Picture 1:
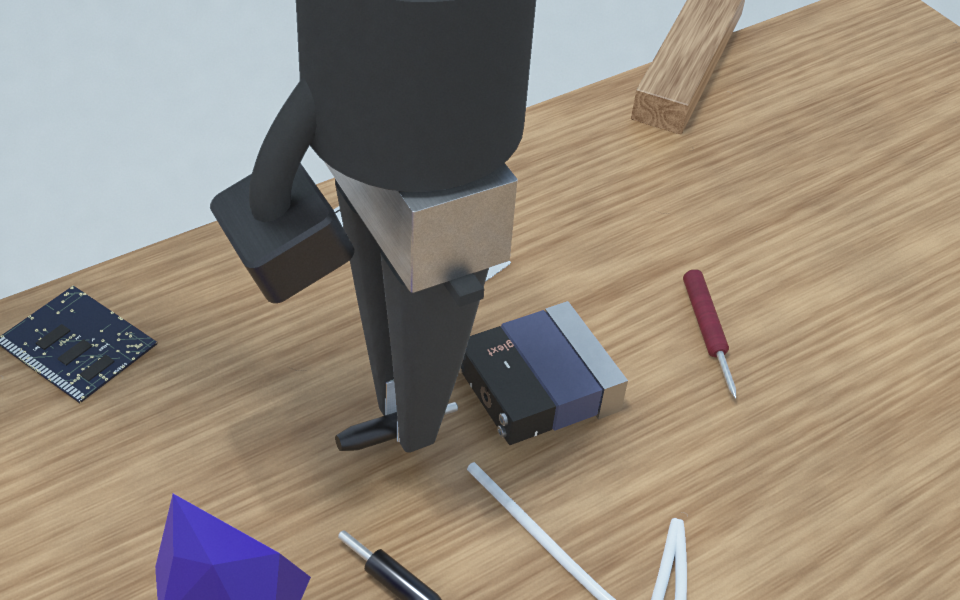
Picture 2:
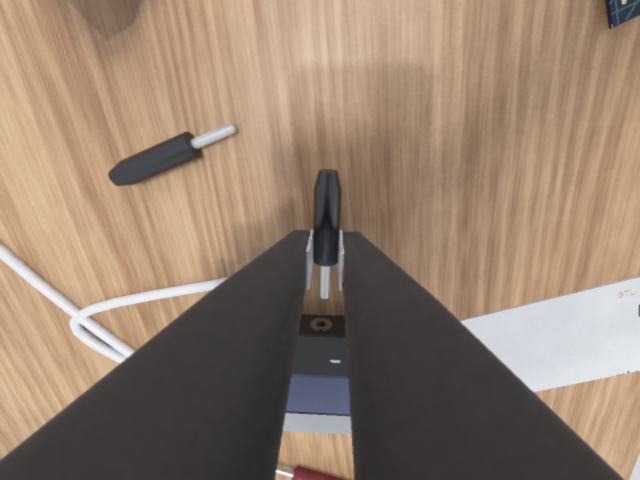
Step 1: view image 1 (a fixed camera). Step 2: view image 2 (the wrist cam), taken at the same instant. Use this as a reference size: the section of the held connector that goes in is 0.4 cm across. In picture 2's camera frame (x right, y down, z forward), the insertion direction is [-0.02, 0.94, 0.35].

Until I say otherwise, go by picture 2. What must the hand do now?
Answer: Swing the held connector's rear end 3° away from the camera, pivoting on its tip. Shift the held connector 1 mm left and 1 mm towards the camera. Then slide it straight in.
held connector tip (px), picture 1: (456, 406)
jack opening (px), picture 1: (485, 397)
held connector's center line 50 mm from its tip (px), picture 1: (348, 440)
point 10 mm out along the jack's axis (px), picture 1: (465, 404)
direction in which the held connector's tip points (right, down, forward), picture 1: [0.88, -0.24, 0.40]
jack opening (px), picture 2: (321, 324)
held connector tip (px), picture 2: (324, 297)
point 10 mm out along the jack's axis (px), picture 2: (321, 305)
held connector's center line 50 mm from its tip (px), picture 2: (327, 183)
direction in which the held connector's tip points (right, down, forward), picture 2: [-0.02, 0.92, 0.39]
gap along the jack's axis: 13 mm
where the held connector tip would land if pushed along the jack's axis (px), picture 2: (323, 323)
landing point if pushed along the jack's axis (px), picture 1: (484, 396)

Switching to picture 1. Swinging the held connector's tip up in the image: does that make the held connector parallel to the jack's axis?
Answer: yes

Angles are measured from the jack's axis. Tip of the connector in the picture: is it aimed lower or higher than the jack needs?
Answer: lower
